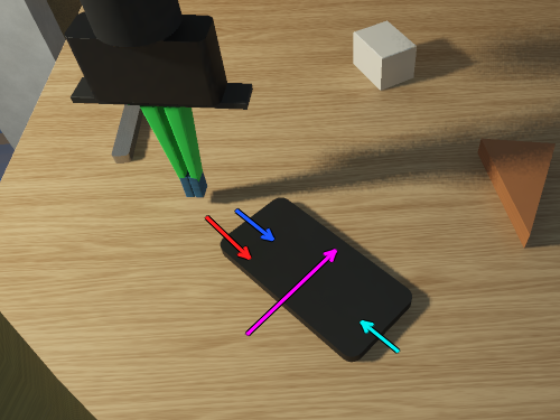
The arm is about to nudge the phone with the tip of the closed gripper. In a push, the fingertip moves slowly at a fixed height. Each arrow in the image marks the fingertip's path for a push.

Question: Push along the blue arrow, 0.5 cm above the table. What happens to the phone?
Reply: It slides along with almost no turn.
